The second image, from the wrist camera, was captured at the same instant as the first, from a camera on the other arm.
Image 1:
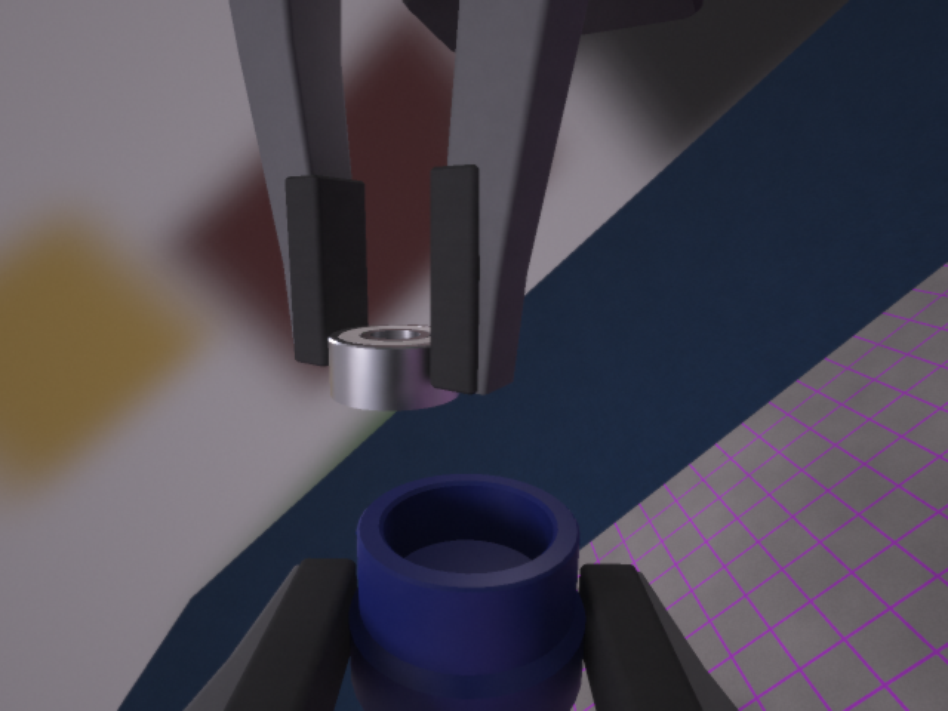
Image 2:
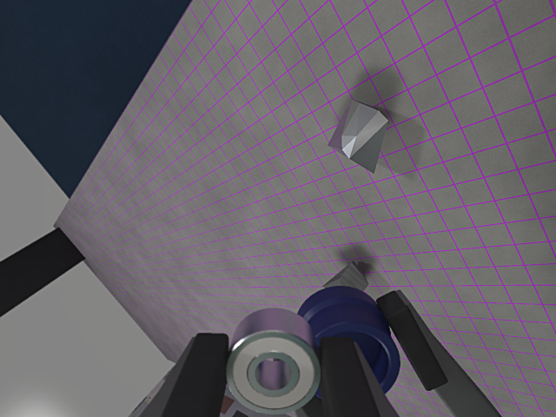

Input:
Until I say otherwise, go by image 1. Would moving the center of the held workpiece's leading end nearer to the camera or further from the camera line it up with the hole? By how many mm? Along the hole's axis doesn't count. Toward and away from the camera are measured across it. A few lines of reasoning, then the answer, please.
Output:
Image 1: leading end at (396, 390), hole at (468, 519)
Image 2: leading end at (274, 346), hole at (351, 366)
Let g be the gap along the axis, d the offset away from image 1's camera, and s the offset to the right in image 1
s ≈ -11.6 mm
In image 1 it looks 22.7 mm out along the axis: 0.87 g + 0.49 d + 0.04 s = 22.7
In image 2 it looks -9.4 mm out along the axis: 0.64 g - 0.74 d - 0.23 s = -9.4
Solving: g = 11.7 mm, d = 26.5 mm
=> nearer, 26.5 mm

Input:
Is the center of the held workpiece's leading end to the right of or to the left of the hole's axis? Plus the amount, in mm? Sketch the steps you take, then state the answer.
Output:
Leading end at (396, 390), hole at (468, 519)
Gap along the axis ≈ 11.7 mm
Pushed straight in, it lands at (397, 450)
Its miss has a component of 69.4 px to the left
Scale that way ≈ 6.0 px/mm
Offset = 69.4 / 6.0 = 11.6 mm
=> left, 11.6 mm
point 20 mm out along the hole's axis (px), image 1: (470, 385)
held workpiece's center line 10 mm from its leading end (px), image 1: (395, 337)
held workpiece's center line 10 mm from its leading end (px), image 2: (273, 372)
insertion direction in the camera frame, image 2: [0.02, -0.20, 0.98]
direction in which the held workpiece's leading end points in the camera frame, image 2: [0.02, -0.20, 0.98]
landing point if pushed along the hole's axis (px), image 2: (274, 323)
